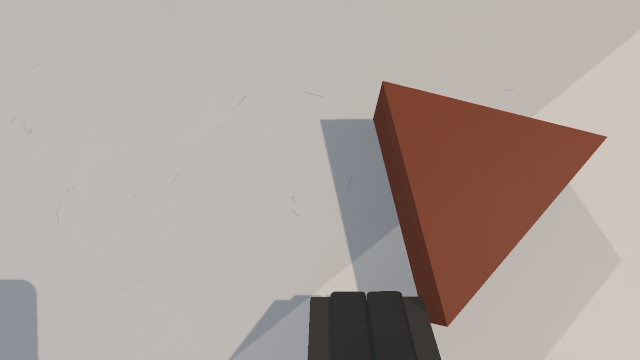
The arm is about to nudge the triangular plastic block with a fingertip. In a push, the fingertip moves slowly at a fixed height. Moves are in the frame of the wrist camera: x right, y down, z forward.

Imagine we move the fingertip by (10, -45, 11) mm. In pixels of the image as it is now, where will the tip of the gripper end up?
(396, 151)

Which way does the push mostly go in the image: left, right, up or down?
up

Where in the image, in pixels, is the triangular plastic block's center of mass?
(463, 188)

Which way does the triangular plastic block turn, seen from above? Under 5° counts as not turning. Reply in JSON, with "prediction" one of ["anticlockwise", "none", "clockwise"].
{"prediction": "clockwise"}
